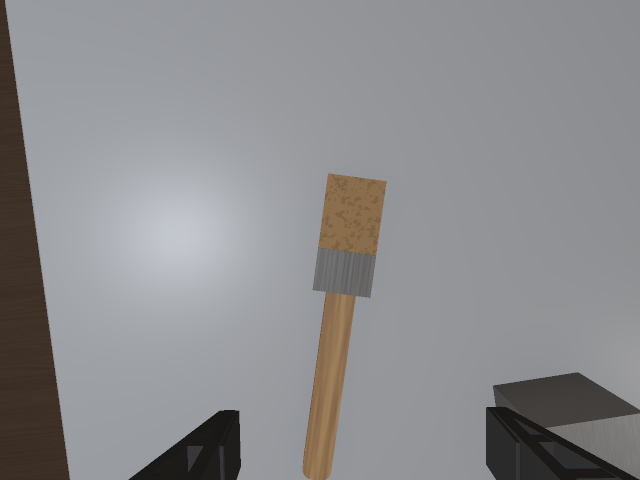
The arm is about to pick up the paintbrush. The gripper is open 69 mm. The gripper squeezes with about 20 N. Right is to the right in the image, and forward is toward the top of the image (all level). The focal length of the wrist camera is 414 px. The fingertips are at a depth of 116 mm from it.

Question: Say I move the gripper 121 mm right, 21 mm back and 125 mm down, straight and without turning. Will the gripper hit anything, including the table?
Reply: No

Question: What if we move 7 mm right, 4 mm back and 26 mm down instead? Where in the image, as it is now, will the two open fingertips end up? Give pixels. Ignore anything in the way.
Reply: [274, 410] and [475, 407]

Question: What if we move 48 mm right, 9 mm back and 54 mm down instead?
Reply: [382, 389] and [550, 387]

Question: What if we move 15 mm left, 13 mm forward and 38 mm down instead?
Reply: [220, 349] and [405, 346]

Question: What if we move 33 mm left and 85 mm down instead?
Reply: [207, 345] and [349, 343]
